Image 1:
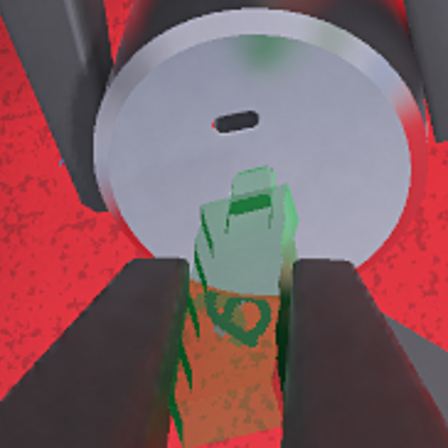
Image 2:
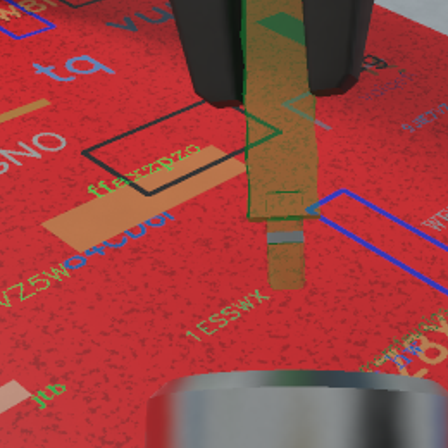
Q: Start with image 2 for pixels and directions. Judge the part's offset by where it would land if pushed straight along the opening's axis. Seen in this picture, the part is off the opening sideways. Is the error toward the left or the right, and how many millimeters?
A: Toward the left, 2.6 mm
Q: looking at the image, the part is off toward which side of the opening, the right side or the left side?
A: the left side
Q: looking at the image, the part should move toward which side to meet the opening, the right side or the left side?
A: the right side
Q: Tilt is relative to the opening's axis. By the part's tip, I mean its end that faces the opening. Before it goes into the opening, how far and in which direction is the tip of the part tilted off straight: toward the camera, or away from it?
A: 7° away from the camera
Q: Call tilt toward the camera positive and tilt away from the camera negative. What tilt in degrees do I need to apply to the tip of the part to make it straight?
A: +7°
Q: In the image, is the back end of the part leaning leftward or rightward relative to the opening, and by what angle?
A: Leftward, 3°
